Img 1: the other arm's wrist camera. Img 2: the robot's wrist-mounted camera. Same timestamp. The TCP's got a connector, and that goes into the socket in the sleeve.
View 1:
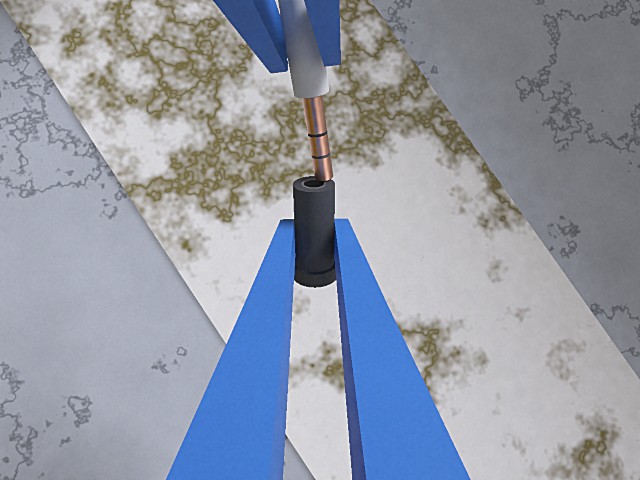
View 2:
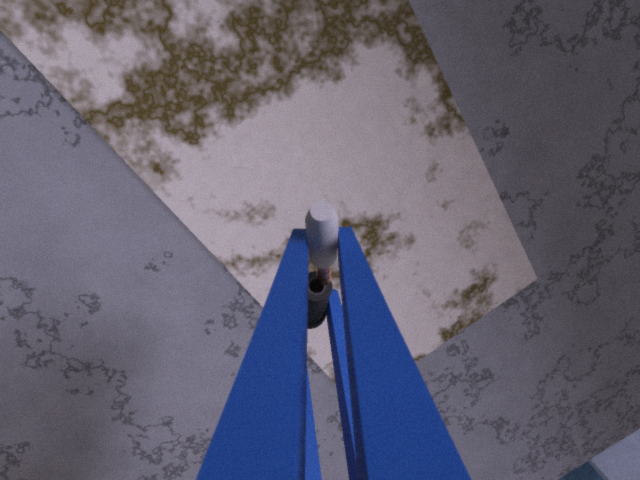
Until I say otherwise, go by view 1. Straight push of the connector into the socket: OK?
No. Swing the connector's tail end 7.8° right and 3.8° to the far side, pivoting on its tip. Move the connector 4 mm left and 3 mm to the near side. Then guide it straight in.
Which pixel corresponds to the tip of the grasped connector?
(324, 179)
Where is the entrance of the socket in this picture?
(313, 183)
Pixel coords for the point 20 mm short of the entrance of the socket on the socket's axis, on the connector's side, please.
(313, 125)
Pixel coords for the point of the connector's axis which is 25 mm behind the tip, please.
(313, 108)
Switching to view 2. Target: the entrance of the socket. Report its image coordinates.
(316, 285)
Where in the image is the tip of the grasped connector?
(324, 279)
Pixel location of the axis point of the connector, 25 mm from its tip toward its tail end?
(323, 259)
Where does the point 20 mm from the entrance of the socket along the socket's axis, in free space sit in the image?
(321, 267)
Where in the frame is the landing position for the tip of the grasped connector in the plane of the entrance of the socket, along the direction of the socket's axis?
(323, 279)
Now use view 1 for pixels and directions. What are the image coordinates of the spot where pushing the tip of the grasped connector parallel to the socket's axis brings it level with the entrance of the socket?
(324, 180)
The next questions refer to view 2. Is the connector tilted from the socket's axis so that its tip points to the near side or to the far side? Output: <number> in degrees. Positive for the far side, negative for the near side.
+6.4
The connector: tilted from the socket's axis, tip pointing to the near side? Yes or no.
No
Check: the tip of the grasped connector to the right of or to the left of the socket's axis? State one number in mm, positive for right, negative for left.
+2
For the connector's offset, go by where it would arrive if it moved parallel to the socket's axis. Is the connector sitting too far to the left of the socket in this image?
No
